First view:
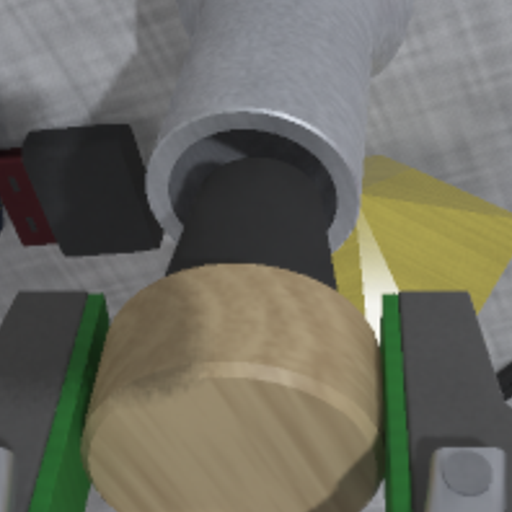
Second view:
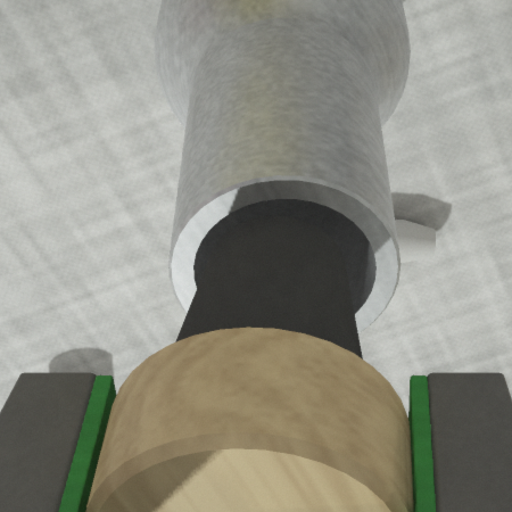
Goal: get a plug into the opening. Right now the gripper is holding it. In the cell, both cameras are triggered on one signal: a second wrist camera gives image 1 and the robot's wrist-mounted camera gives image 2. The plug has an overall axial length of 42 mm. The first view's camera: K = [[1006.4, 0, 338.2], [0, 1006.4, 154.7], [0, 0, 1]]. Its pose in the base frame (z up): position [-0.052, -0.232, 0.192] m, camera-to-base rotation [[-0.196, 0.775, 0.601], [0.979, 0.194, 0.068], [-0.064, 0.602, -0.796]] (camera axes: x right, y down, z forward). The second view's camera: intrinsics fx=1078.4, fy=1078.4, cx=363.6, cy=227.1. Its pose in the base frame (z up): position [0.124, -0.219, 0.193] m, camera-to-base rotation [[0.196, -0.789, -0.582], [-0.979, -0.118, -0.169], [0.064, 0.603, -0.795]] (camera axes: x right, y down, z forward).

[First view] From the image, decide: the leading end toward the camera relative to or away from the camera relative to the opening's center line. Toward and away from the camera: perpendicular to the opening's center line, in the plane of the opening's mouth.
away

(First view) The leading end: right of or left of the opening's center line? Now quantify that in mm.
right, 1.1 mm

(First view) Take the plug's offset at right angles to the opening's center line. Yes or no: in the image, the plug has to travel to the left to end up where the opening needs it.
Yes

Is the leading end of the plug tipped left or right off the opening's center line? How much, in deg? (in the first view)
left, 3.6°
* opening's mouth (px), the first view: x=252, y=198
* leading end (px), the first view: x=259, y=207
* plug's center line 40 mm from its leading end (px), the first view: x=235, y=454
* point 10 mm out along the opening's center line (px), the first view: x=242, y=247
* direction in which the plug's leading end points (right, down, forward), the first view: [0.00, -0.60, 0.80]
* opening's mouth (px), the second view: x=285, y=272
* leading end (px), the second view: x=277, y=270
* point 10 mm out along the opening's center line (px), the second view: x=286, y=326
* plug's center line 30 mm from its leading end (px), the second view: x=259, y=454
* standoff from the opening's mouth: 0.7 mm
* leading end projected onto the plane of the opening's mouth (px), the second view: x=277, y=267
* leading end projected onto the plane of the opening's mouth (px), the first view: x=259, y=204

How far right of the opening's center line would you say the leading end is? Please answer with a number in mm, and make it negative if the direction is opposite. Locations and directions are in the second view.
-1.0

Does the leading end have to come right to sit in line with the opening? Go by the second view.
yes
